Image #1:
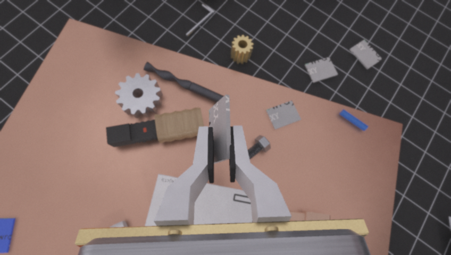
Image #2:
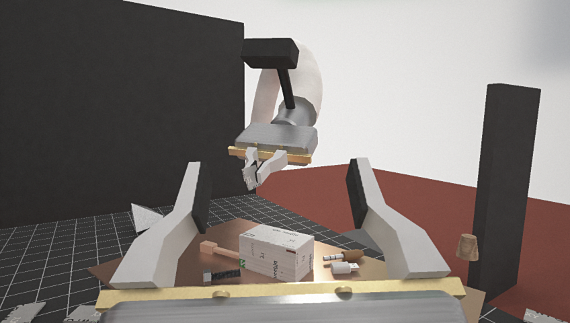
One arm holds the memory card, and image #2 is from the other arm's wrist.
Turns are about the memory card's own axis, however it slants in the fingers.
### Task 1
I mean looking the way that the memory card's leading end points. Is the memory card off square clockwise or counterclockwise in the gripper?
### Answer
Clockwise

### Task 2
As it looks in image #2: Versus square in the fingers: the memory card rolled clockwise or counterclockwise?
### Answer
Counterclockwise

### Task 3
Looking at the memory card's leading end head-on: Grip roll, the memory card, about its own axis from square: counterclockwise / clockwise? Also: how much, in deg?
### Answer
23° counterclockwise

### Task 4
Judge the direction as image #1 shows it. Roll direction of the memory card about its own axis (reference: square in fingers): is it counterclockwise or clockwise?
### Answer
Clockwise

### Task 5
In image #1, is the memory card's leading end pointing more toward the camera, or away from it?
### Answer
Away
